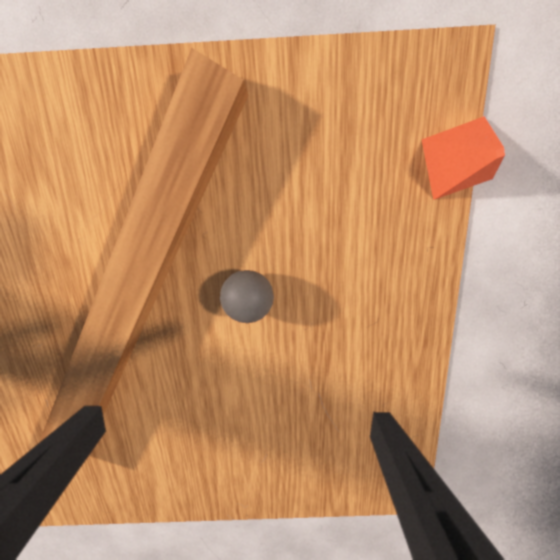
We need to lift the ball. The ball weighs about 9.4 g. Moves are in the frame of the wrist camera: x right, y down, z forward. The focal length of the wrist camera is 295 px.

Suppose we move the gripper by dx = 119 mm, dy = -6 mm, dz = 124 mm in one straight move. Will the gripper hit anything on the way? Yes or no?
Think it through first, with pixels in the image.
Path of the gripper's tip: (237, 421) to (436, 326)
Height above the table: 113 mm to -7 mm
After 163 mm, a finger hits the table at (493, 324).
Answer: Yes

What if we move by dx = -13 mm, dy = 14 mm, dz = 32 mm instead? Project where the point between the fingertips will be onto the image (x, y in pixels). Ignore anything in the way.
(216, 418)

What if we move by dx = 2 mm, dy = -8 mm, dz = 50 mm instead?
(259, 348)

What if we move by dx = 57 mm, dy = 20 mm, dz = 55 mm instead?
(379, 408)

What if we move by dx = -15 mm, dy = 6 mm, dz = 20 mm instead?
(203, 409)

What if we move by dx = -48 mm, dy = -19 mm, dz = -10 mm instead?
(27, 360)

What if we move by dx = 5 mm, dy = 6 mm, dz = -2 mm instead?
(254, 446)

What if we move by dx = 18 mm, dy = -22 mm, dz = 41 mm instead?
(295, 320)
